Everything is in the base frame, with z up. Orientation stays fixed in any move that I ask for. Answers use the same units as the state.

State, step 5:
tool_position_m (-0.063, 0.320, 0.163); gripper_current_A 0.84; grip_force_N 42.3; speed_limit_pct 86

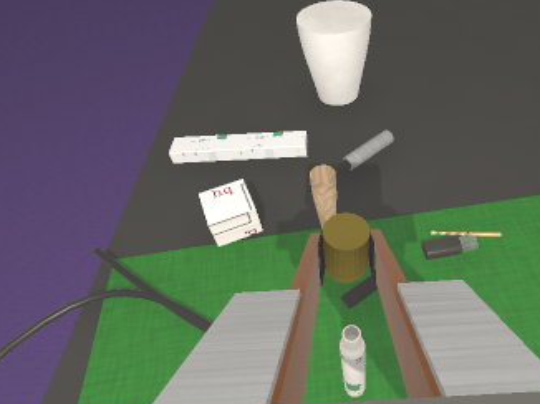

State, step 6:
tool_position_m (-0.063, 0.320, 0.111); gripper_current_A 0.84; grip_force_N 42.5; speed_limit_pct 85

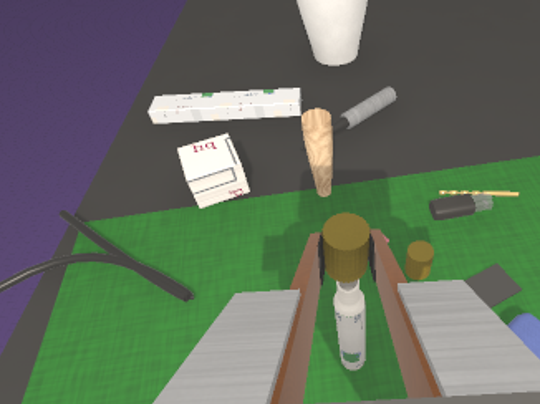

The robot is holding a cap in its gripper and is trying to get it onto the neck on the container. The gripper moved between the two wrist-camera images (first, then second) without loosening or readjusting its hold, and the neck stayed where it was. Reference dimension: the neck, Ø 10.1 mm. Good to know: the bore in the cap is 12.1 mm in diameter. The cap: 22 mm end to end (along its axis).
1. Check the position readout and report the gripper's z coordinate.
0.111 m

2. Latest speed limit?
85%

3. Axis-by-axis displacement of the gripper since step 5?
(0.000, 0.000, -0.052)
